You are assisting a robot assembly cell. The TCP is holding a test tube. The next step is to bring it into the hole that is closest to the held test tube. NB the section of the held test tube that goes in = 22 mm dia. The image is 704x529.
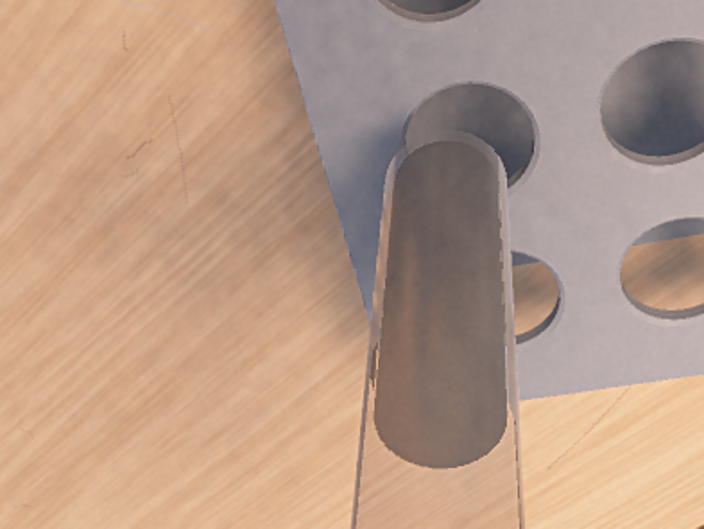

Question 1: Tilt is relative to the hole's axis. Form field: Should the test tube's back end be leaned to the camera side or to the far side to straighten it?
The back end should be leaned 3° to the far side.
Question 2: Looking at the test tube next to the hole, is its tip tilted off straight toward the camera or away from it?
Its tip is tilted off away from the camera.
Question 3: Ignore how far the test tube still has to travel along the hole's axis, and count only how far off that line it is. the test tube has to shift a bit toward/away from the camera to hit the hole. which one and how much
away, 3.5 mm
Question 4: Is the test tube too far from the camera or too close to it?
Too close to the camera, by 3.5 mm.
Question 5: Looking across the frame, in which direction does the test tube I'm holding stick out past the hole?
To the left.
